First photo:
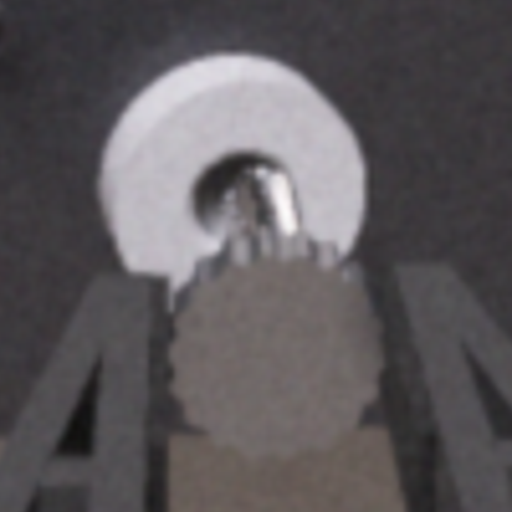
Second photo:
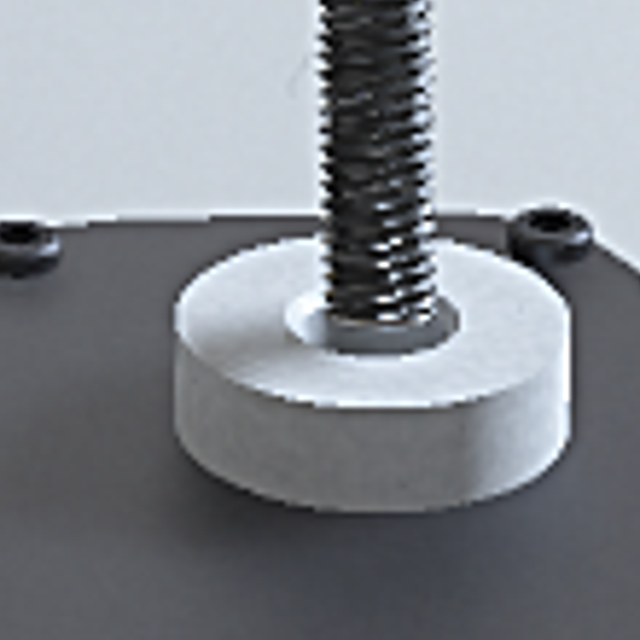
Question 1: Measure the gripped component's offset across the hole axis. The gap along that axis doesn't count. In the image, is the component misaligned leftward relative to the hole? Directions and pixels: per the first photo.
No
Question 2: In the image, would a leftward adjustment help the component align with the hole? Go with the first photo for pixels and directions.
Yes
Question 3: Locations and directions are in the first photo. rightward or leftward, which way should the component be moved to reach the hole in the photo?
leftward
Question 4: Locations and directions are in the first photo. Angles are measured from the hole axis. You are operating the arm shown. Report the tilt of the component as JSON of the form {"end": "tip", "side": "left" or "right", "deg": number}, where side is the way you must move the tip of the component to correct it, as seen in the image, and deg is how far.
{"end": "tip", "side": "left", "deg": 12.5}
